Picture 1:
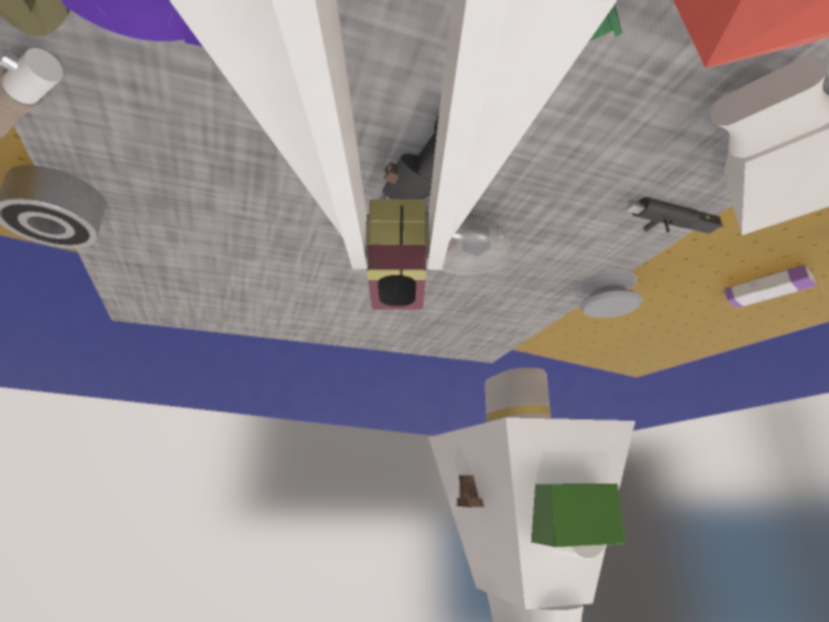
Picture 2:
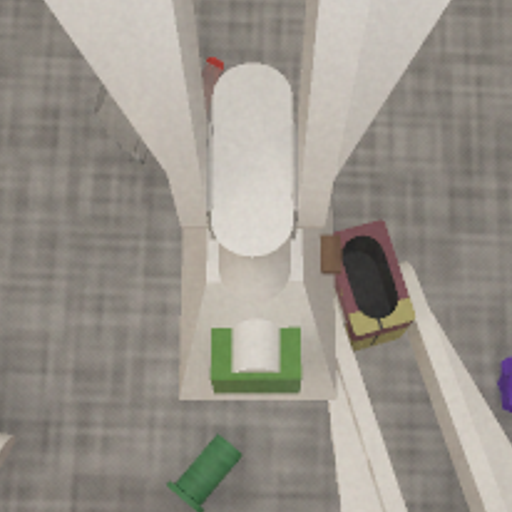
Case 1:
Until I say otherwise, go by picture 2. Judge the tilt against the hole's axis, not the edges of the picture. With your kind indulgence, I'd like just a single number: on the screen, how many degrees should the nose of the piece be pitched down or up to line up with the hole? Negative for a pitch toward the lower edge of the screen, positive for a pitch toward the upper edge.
+4.1°
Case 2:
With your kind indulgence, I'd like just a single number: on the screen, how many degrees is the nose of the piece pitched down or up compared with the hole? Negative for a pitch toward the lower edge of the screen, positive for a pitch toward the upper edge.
-4.1°
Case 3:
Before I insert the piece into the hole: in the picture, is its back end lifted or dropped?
Lifted
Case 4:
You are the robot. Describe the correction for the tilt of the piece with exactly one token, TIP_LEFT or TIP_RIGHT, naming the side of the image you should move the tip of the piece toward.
TIP_LEFT
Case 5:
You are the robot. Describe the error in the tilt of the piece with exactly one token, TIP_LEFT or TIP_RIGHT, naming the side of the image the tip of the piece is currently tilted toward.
TIP_RIGHT
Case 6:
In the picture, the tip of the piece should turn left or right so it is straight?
left
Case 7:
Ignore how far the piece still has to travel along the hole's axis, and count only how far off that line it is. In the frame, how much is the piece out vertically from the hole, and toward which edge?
14.8 mm, toward the bottom edge
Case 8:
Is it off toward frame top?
No
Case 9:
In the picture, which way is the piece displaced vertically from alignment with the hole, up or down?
Down
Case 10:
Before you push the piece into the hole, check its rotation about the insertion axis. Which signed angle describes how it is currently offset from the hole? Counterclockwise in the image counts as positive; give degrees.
-15.9°
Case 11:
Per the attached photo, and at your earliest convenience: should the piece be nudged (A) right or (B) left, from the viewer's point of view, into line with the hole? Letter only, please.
A
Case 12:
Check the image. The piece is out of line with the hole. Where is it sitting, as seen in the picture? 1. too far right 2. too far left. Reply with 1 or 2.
2
